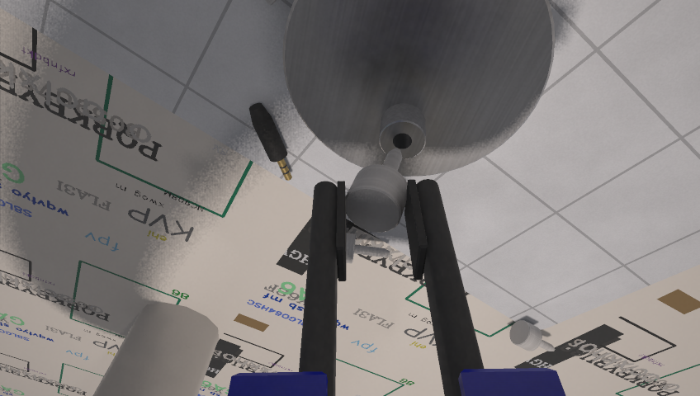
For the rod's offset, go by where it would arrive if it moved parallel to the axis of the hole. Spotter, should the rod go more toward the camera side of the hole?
Yes
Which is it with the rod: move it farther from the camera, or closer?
Move it closer to the camera, 2 mm.
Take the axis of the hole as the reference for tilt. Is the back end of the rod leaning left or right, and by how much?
Left, 11°
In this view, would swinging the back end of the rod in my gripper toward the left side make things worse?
Yes
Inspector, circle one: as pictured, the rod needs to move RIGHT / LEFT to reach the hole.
Right
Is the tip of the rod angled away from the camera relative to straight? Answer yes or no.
yes
